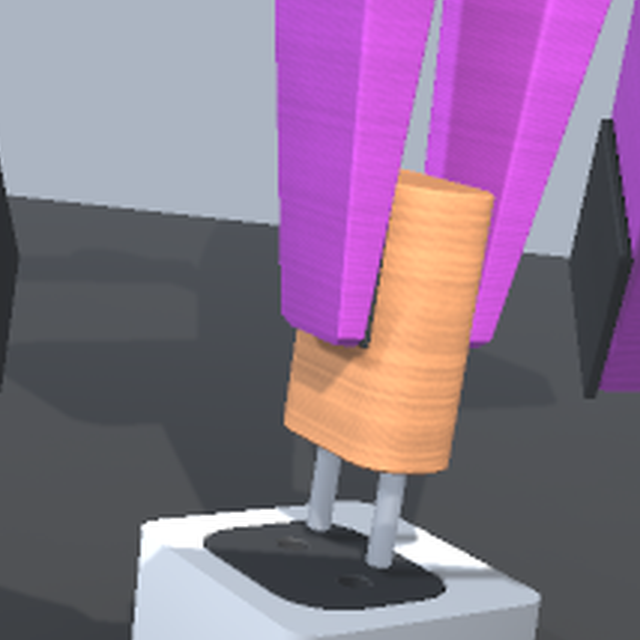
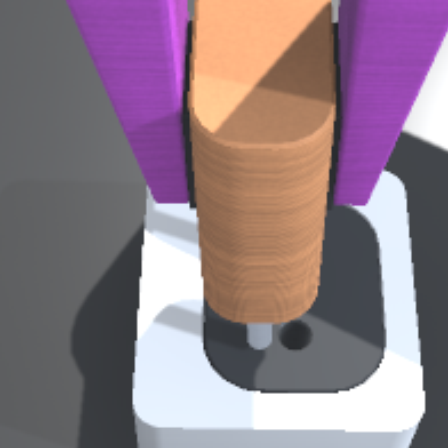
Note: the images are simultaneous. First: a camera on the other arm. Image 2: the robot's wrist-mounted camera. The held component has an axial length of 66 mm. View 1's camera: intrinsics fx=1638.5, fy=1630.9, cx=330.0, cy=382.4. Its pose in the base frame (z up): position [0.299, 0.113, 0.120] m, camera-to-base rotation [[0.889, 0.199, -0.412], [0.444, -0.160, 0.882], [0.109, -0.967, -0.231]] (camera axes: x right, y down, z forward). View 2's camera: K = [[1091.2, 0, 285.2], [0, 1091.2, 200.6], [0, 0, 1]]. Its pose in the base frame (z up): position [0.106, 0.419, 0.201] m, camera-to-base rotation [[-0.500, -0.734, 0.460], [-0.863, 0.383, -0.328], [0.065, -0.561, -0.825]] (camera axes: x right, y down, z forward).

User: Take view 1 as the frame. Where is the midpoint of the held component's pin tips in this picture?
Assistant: [347, 546]
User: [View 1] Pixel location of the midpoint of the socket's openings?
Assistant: [322, 561]
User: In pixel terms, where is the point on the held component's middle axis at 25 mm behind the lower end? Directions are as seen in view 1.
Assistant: [369, 410]
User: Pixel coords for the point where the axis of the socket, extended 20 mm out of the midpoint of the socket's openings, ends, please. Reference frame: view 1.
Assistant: [335, 451]
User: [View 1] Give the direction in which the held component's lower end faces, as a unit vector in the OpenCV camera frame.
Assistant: [-0.15, 0.96, 0.22]
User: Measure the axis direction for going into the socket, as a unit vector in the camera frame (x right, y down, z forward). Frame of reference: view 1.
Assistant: [-0.11, 0.97, 0.23]
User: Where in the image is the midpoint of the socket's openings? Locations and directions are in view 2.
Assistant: [293, 289]
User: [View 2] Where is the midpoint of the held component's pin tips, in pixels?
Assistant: [260, 293]
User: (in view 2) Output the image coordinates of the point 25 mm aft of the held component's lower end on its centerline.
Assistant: [261, 217]
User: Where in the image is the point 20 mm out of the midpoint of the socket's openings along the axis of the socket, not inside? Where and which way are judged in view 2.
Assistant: [302, 231]
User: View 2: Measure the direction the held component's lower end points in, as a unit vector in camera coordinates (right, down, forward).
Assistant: [-0.02, 0.57, 0.82]
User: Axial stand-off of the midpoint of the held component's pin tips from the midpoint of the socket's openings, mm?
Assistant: 1.6 mm
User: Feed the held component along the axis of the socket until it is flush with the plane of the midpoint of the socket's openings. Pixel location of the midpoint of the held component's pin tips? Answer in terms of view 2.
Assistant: [259, 297]
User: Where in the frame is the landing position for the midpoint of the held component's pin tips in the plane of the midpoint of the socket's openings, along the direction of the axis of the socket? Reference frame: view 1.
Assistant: [346, 554]
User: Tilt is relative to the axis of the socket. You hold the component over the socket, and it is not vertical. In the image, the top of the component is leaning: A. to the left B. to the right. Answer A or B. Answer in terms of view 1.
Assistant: B
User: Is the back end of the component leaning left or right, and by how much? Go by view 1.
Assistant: Right, 2°
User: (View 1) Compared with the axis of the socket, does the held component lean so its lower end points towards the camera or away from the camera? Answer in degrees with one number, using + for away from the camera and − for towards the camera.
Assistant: -1
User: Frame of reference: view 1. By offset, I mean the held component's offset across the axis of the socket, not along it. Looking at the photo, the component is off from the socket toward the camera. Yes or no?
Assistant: No
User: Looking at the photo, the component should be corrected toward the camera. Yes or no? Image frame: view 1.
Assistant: Yes
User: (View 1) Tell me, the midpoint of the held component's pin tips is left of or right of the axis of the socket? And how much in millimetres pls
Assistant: 3.9 mm right
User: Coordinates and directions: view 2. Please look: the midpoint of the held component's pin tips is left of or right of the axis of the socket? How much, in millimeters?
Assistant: 6.1 mm left
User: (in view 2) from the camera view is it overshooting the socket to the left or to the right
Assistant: to the left
